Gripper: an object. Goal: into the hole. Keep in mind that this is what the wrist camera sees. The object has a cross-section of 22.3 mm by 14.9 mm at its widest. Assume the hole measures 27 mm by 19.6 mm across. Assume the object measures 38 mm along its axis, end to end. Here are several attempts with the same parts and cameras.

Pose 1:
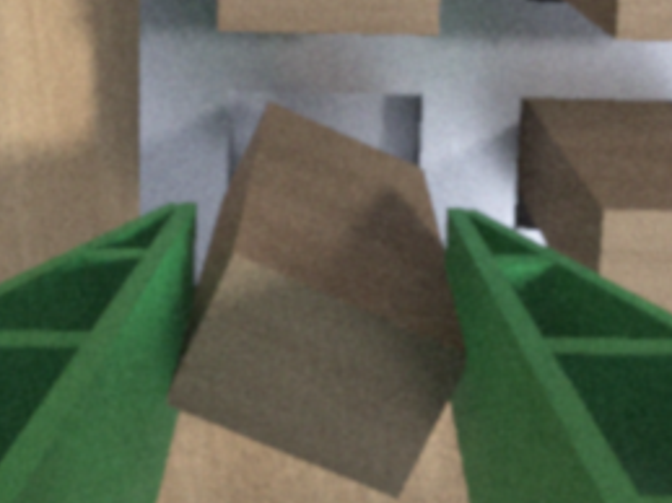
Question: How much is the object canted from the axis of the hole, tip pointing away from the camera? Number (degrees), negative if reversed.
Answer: 0

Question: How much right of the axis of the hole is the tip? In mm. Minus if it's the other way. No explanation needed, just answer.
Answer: -0.1

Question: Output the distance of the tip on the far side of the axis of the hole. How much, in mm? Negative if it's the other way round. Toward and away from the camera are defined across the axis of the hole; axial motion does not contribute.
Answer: 0.3

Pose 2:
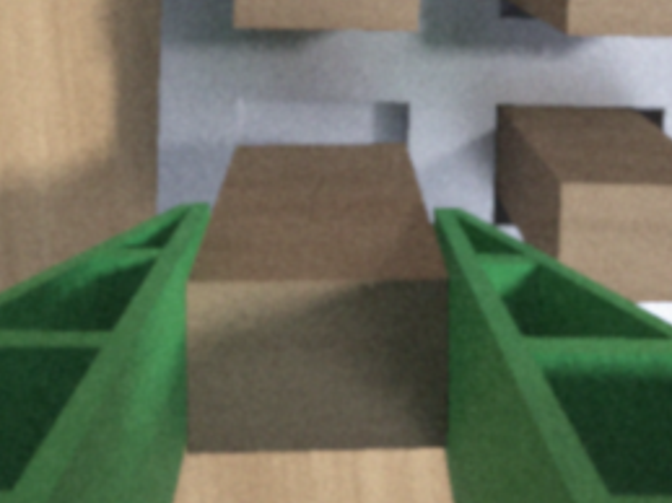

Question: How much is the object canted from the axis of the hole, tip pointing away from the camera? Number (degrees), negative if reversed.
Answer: 0

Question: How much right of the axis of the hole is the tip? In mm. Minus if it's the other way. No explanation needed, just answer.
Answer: 0.0

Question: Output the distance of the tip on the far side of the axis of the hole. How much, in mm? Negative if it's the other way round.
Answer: -1.9

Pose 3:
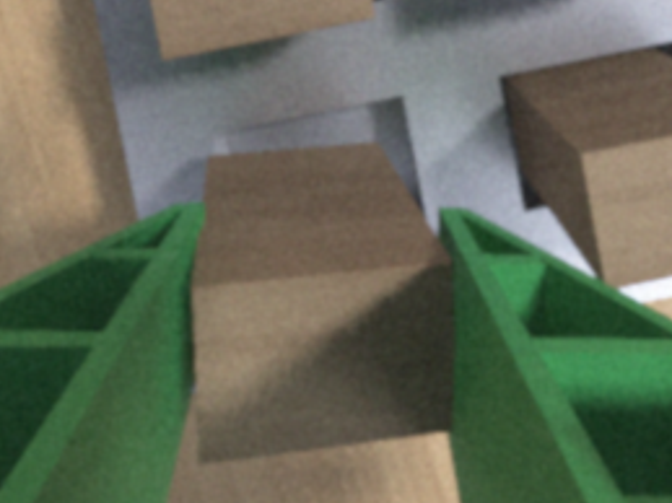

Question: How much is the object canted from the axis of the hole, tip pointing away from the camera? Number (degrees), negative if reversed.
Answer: 2

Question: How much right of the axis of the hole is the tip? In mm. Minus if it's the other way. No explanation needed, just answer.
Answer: -3.1

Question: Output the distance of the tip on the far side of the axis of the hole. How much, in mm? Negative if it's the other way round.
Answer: 0.8

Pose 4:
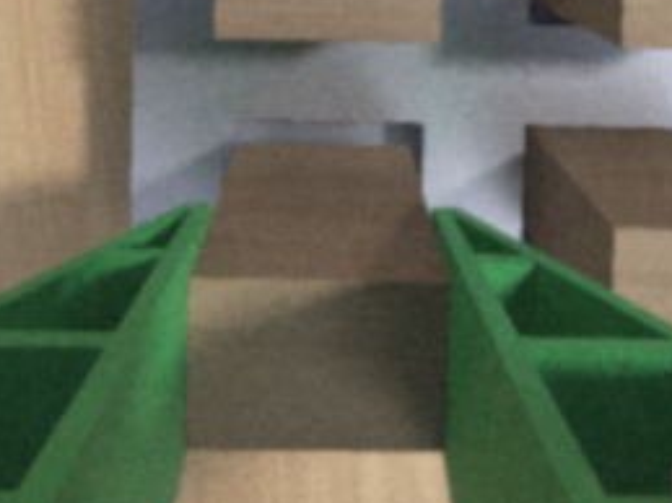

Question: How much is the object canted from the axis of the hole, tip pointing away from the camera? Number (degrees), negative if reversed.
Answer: 0

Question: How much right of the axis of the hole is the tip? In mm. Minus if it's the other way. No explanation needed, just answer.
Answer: 0.0

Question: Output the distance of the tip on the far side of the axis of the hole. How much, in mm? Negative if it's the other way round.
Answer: 0.0

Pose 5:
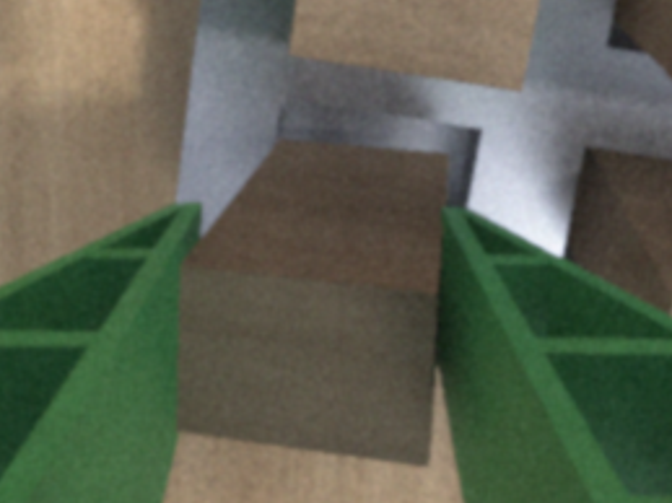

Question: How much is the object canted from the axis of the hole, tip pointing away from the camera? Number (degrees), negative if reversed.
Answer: 7

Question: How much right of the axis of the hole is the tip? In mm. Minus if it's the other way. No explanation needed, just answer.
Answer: -1.1

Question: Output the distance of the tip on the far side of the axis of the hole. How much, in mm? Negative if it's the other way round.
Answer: 1.6

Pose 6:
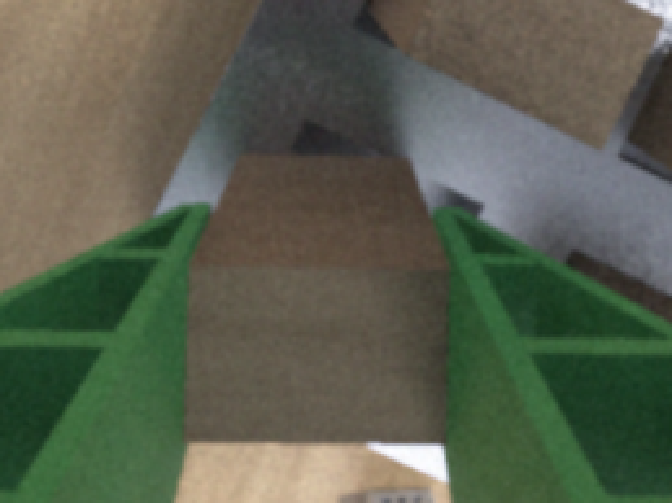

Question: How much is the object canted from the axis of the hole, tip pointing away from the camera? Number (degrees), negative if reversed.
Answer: 3

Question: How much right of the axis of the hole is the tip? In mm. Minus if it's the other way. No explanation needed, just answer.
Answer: -4.8

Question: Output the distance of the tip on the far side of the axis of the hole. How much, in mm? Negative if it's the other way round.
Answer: -3.5

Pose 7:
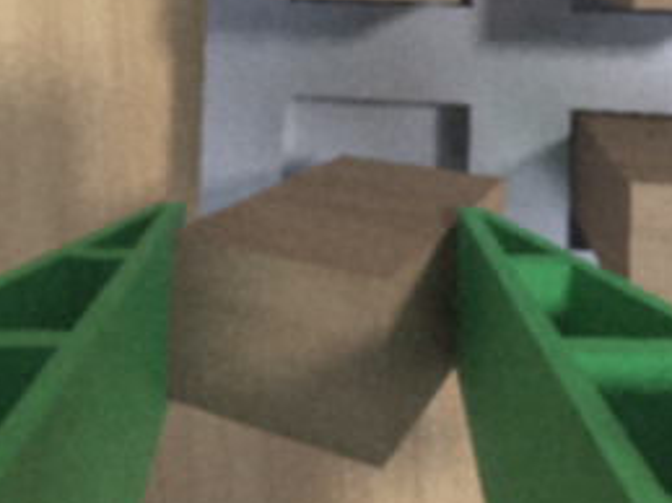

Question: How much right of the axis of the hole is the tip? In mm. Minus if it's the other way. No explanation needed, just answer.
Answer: 7.6

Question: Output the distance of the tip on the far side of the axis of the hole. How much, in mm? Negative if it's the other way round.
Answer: 2.5
